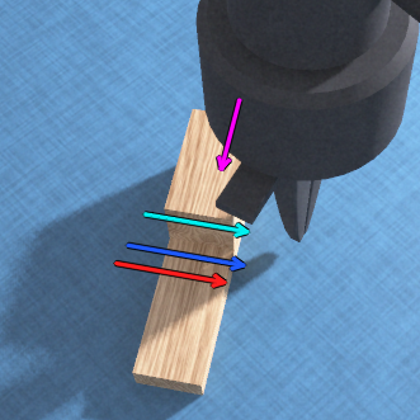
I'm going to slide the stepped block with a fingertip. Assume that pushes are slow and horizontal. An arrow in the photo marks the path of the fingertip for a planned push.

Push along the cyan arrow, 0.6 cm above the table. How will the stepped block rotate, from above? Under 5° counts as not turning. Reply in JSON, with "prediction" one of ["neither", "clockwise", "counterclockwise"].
{"prediction": "clockwise"}
